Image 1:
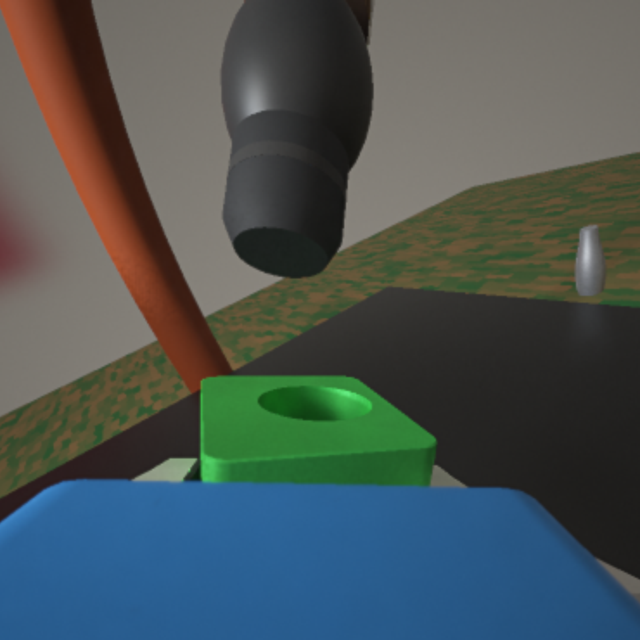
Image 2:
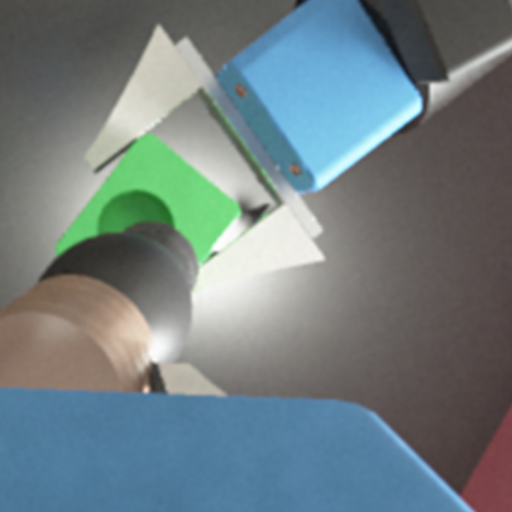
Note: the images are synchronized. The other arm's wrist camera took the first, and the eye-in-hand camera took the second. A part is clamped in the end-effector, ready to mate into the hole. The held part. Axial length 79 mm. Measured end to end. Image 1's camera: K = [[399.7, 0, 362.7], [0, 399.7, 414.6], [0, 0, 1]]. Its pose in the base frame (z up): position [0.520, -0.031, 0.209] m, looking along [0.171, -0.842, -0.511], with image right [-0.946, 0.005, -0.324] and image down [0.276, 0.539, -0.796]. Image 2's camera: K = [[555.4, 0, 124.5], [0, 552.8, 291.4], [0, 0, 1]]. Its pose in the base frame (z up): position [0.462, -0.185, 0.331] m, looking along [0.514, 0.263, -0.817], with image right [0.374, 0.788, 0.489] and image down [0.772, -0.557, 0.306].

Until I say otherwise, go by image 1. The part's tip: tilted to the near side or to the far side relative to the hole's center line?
near side

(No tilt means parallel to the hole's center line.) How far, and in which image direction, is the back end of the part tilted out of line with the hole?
3° to the right

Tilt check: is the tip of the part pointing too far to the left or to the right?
left

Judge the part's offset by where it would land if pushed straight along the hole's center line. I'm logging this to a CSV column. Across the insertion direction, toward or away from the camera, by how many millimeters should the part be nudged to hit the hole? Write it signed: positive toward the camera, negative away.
4.7
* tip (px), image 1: (281, 255)
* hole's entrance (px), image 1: (315, 401)
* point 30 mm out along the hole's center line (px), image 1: (322, 274)
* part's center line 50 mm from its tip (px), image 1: (302, 68)
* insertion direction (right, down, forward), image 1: [-0.09, 0.94, 0.33]
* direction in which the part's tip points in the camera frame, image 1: [-0.07, 0.99, -0.14]
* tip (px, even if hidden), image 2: (157, 261)
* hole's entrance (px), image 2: (136, 229)
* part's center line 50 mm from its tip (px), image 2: (101, 325)
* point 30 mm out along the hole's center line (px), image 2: (148, 227)
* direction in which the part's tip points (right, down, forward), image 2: [0.30, -0.33, 0.90]
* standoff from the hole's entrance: 33.3 mm
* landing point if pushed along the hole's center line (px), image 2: (142, 257)
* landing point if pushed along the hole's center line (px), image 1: (278, 394)
